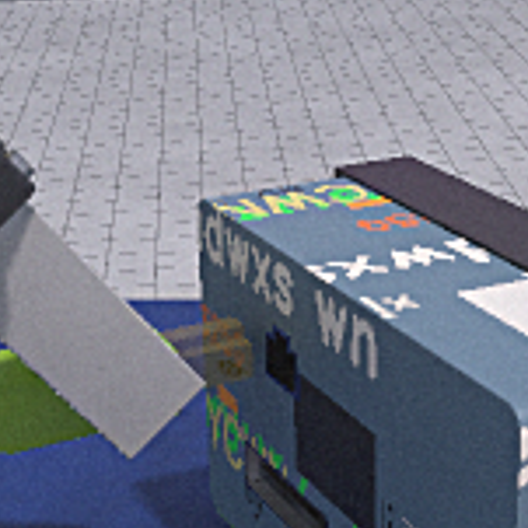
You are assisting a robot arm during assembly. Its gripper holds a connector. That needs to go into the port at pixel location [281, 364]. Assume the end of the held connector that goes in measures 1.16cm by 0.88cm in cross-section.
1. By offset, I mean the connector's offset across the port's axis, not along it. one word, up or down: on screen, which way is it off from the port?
up

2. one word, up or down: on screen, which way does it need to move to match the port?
down

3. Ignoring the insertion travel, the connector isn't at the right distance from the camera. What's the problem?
It's too far from the camera.

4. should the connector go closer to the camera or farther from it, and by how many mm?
closer to the camera, 12 mm

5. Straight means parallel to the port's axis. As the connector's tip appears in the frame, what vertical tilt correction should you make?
Tip tilted down

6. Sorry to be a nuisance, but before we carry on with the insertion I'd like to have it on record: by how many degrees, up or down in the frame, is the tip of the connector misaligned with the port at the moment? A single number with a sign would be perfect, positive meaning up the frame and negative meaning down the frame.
+2°

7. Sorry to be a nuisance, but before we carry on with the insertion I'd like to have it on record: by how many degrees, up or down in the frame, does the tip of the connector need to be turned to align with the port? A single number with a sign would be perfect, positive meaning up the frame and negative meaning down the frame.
-2°
